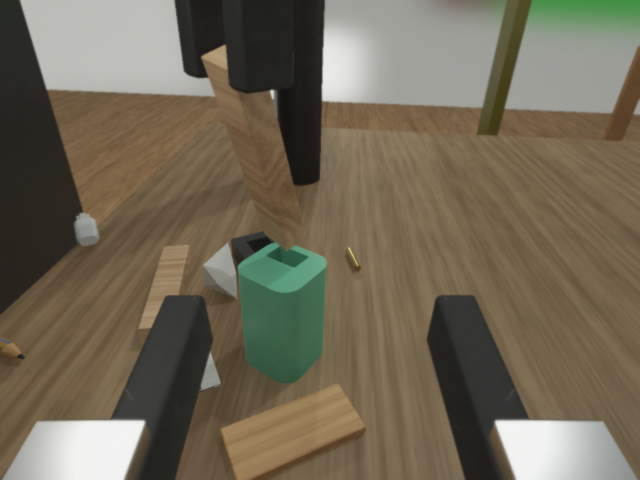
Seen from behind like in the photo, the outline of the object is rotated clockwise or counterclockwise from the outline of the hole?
clockwise
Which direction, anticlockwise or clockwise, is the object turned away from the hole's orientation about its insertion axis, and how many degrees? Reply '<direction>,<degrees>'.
clockwise,13.5
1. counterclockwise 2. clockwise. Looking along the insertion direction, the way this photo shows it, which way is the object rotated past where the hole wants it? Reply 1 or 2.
2
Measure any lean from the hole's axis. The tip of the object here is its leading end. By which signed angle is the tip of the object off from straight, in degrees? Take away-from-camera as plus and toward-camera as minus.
+17.7°
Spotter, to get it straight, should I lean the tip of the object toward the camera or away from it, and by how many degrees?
Toward the camera, 17.7°
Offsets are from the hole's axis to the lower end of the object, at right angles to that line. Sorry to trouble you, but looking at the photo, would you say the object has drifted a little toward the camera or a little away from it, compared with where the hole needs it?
toward
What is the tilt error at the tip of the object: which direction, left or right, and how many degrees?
Right, 10.7°
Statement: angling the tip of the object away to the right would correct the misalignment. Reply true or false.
false
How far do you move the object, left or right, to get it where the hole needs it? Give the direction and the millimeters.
1 mm right
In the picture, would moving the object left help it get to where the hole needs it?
No
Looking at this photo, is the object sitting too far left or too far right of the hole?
It's sitting too far left.
